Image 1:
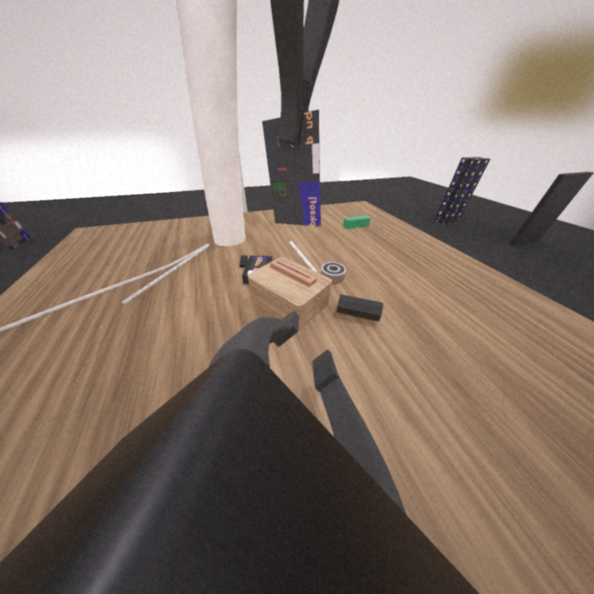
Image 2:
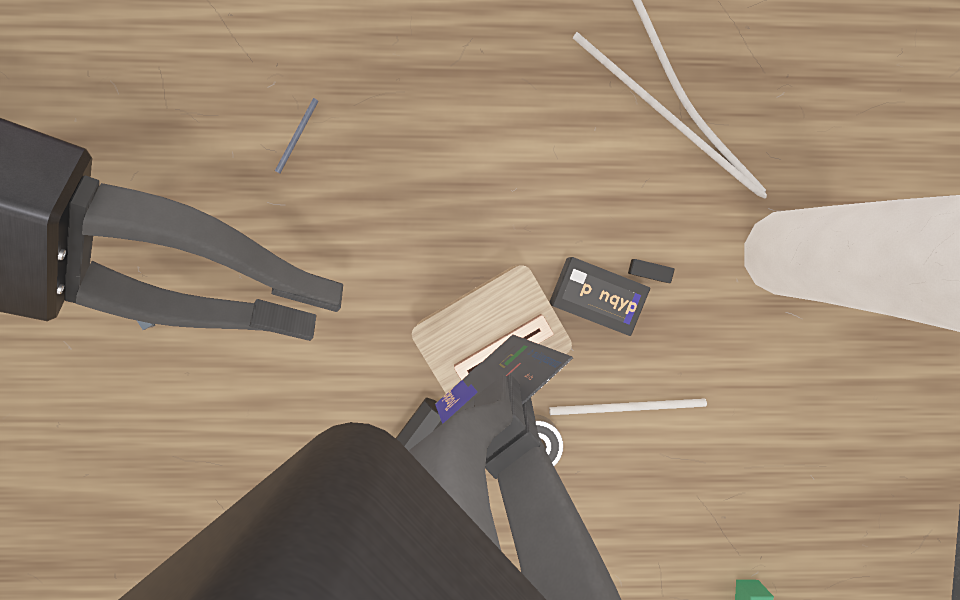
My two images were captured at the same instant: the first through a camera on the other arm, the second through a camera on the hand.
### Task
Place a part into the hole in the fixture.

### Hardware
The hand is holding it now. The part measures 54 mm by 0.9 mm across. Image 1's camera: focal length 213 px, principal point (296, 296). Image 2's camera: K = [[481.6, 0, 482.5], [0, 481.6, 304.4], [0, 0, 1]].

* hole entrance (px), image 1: (292, 269)
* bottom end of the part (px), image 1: (296, 224)
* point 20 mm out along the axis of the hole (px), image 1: (292, 255)
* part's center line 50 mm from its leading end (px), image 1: (292, 167)
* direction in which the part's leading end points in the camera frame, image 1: [0.08, 0.84, 0.54]
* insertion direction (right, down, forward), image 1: [-0.02, 0.76, 0.65]
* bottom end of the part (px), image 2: (474, 369)
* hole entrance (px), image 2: (503, 350)
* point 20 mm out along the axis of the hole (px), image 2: (506, 356)
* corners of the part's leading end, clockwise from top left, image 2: (437, 401), (510, 335), (511, 337), (438, 403)
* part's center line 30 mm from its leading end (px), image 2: (485, 379)
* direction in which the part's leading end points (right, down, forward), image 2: [-0.18, -0.03, 0.98]
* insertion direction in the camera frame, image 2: [-0.03, -0.08, 1.00]
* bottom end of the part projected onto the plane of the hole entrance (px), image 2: (473, 347)
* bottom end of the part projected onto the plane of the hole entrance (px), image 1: (295, 278)

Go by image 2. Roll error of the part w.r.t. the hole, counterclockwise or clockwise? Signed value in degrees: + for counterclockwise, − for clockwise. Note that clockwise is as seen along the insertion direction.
10

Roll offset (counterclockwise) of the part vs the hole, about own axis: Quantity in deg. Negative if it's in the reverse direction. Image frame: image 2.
10

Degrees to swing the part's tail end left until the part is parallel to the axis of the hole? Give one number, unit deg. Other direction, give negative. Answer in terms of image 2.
9

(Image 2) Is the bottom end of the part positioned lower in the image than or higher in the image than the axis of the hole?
higher

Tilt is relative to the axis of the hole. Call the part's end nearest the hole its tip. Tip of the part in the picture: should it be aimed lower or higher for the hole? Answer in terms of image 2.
higher

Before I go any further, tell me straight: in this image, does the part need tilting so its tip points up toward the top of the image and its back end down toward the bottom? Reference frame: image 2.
Yes
